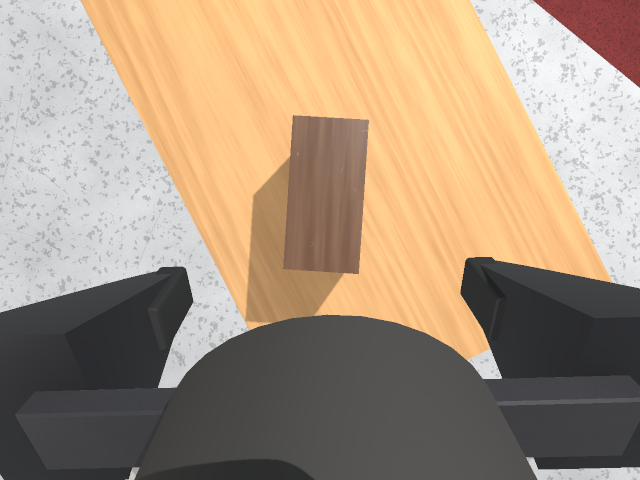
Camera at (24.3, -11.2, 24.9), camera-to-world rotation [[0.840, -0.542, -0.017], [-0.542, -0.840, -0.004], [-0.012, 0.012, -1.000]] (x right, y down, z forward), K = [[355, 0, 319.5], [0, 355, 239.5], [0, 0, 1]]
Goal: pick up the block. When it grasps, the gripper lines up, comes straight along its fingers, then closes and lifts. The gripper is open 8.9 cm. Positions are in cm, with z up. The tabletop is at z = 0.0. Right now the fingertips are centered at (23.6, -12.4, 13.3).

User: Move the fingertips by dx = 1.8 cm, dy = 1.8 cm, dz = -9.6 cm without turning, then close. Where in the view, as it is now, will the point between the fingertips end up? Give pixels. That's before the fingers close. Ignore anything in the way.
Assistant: (333, 218)

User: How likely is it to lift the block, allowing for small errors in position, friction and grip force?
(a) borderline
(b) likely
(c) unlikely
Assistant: b

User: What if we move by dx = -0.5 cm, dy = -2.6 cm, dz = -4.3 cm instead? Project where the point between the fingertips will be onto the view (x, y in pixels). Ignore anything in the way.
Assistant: (348, 323)

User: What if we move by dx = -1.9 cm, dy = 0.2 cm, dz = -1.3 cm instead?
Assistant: (279, 299)

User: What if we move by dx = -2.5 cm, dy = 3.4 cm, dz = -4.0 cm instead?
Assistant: (236, 235)

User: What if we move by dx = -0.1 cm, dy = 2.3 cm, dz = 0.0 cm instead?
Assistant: (286, 222)

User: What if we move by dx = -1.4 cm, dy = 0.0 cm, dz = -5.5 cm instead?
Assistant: (300, 281)

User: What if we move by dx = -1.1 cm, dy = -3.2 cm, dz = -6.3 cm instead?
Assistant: (341, 330)

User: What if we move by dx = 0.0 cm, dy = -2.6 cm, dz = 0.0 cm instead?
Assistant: (367, 346)
